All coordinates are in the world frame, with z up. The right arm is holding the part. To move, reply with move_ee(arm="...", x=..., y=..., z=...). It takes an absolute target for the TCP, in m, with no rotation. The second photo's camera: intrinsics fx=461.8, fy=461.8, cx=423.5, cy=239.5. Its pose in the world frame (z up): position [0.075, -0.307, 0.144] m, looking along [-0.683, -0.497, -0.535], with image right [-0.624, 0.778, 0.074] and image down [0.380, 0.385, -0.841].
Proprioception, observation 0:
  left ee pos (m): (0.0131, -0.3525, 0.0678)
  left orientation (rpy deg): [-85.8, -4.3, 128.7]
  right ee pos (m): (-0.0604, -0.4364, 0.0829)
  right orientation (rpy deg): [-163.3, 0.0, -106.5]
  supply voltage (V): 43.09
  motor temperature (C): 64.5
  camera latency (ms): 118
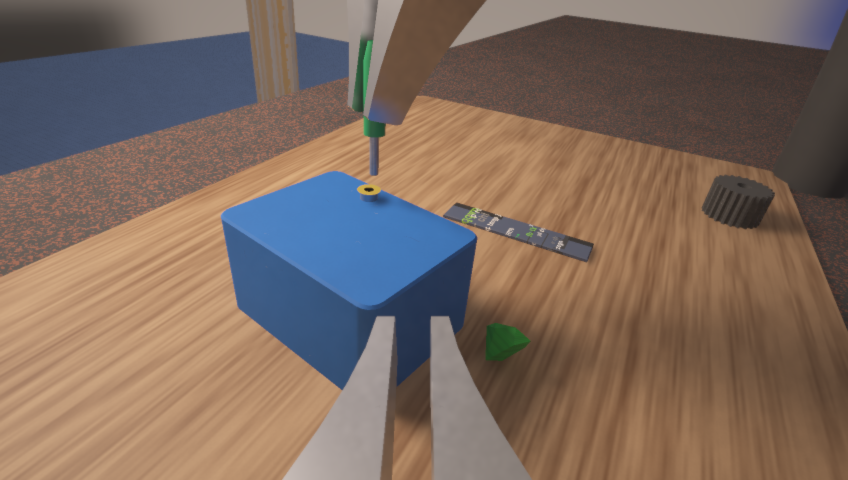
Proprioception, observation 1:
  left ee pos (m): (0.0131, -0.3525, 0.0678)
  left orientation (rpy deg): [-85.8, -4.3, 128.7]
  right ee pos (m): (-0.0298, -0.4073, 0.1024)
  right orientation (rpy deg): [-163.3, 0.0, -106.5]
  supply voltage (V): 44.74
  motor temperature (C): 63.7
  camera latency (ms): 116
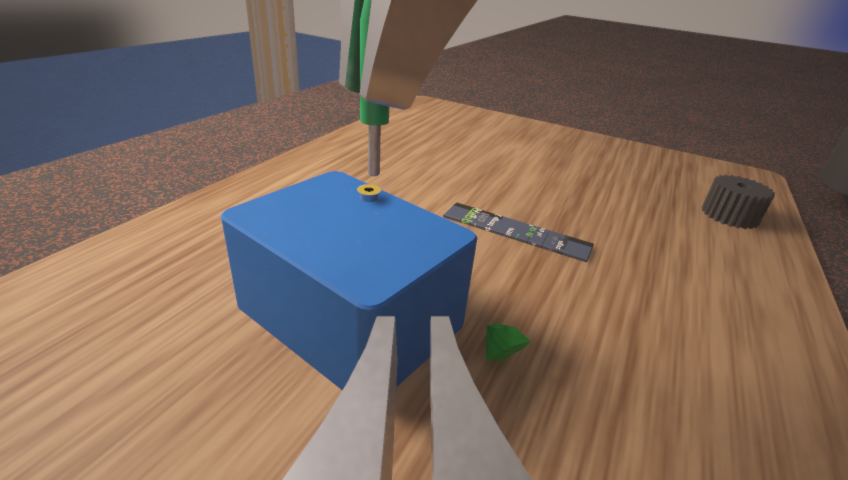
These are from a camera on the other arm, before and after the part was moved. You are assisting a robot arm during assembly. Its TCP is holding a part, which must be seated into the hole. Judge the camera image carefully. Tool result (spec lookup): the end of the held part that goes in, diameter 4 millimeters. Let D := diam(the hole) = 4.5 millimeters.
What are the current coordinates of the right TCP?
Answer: (-0.0298, -0.4073, 0.1024)
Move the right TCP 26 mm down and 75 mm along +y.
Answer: move_ee(arm="right", x=-0.0298, y=-0.3323, z=0.0764)
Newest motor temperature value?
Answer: 63.7 C
